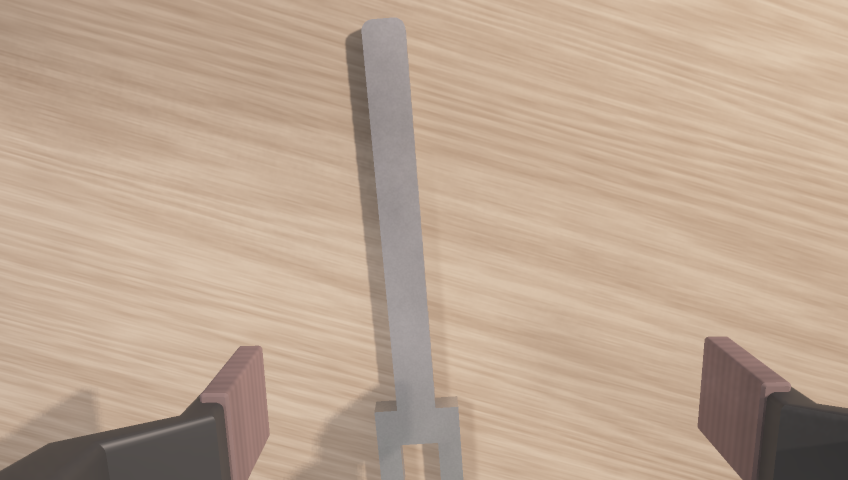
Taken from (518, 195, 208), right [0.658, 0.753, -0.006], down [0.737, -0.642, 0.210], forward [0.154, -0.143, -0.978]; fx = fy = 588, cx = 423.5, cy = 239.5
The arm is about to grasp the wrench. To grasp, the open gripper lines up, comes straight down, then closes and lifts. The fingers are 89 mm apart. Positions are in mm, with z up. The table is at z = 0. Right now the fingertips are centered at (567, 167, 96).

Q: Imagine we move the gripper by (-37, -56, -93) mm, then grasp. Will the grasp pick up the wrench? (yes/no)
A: no

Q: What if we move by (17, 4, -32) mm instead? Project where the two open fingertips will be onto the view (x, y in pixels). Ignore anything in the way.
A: (354, 370) and (694, 364)
